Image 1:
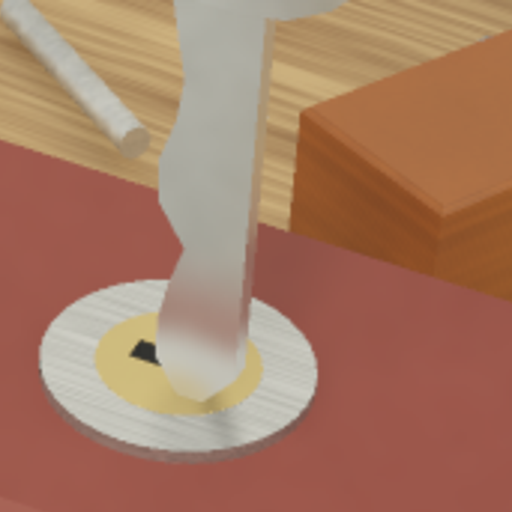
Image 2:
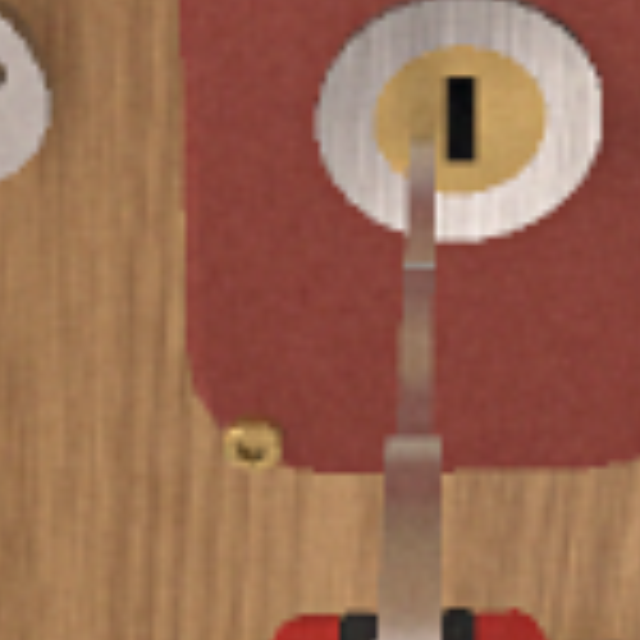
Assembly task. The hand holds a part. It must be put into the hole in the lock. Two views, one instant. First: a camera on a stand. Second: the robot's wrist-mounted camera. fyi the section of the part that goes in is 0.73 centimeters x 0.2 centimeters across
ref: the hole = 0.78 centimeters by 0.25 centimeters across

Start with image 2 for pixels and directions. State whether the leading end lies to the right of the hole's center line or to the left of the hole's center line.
left
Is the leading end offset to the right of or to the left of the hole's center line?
left
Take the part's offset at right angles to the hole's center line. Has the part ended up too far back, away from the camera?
Yes
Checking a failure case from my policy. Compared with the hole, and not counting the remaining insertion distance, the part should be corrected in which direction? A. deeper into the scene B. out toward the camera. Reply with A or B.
B
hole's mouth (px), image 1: x=179, y=362
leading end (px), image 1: x=194, y=390
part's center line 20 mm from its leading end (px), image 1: x=210, y=164
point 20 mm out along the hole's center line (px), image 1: x=193, y=136
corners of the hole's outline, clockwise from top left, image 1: x=140, y=339, x=230, y=369, x=217, y=386, x=127, y=356
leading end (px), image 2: x=422, y=151
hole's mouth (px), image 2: x=460, y=120
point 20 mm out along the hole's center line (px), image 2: x=461, y=317
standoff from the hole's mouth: 0.2 mm
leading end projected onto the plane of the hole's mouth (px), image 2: x=422, y=149
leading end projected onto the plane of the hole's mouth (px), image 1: x=194, y=392
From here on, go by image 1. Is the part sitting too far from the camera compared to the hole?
No
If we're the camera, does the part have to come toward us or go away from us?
away from us
